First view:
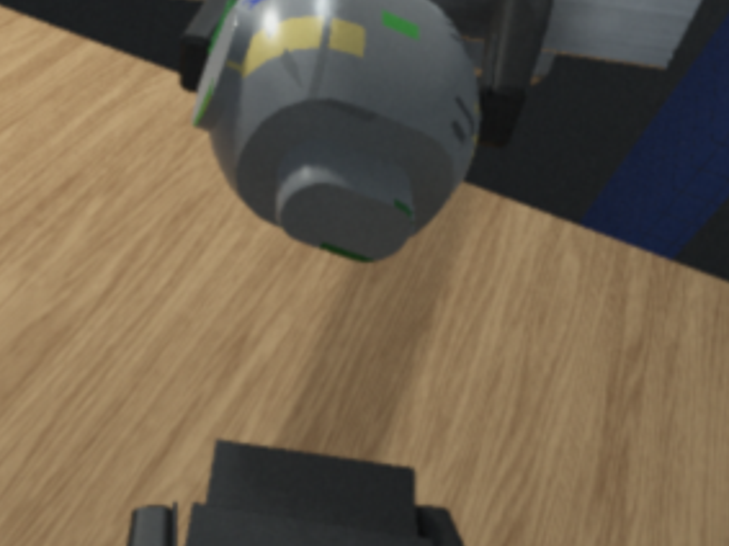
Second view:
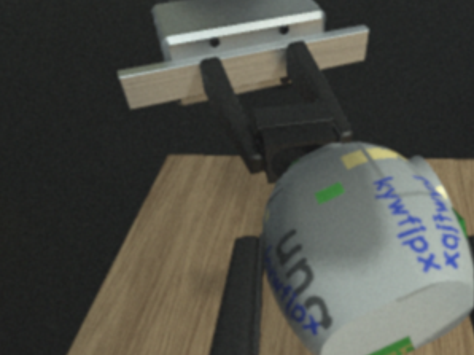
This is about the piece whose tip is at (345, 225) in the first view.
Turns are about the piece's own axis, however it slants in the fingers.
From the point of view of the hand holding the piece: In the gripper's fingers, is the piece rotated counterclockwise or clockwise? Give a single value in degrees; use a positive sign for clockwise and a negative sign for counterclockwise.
-22
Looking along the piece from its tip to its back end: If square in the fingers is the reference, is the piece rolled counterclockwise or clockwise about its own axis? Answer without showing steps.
clockwise
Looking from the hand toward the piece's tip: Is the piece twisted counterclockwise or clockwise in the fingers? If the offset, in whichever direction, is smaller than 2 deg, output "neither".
counterclockwise
